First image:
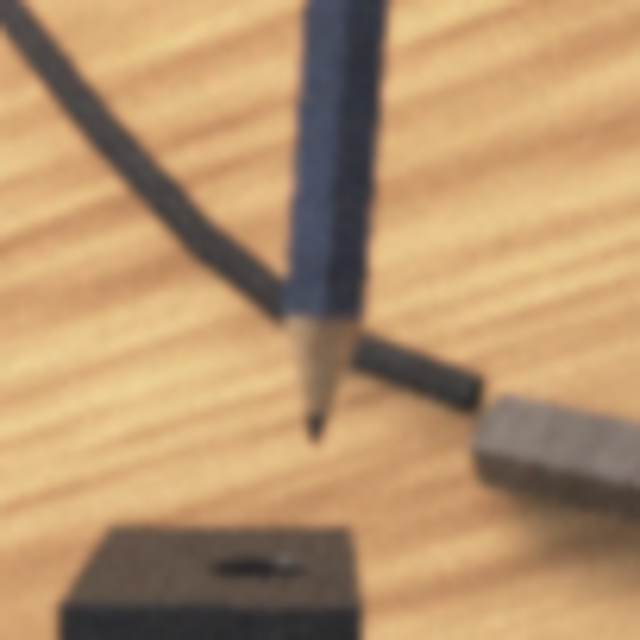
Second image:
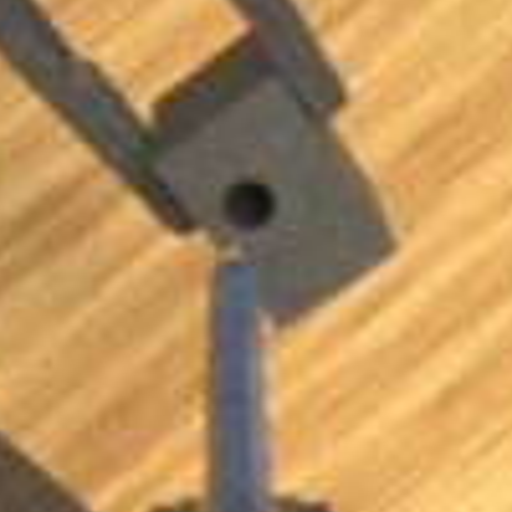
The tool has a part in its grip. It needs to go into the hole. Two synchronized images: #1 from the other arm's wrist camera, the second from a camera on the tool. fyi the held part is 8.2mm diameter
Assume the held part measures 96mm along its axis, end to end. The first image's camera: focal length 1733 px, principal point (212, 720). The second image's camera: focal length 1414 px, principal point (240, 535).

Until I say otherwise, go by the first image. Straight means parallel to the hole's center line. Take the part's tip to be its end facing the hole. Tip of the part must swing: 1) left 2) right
2
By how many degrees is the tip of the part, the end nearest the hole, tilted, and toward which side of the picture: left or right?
3° to the left
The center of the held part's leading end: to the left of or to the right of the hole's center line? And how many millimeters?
right, 4.7 mm
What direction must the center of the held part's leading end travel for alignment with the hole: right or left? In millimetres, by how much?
left, 4.7 mm
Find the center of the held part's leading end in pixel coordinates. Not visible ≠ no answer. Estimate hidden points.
(314, 444)
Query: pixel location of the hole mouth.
(259, 567)
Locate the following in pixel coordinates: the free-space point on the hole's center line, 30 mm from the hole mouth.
(263, 214)
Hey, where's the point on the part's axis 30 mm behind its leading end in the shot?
(341, 78)
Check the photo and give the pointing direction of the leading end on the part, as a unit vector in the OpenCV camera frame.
[-0.06, 0.96, 0.27]
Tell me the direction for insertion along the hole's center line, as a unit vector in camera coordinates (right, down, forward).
[0.00, 0.96, 0.28]
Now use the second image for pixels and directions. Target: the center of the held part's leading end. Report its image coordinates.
(231, 249)
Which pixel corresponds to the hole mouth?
(249, 206)
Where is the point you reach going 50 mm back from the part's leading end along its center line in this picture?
(236, 403)
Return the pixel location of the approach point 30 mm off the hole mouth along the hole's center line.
(261, 276)
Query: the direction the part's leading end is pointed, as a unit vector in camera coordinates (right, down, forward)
[-0.02, -0.57, 0.82]
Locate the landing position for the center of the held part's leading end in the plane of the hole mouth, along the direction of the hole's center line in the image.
(228, 225)
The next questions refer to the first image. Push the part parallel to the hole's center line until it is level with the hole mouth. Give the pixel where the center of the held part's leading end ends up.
(312, 566)
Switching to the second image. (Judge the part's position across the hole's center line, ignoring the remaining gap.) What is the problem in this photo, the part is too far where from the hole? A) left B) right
A
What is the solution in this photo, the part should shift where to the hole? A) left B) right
B
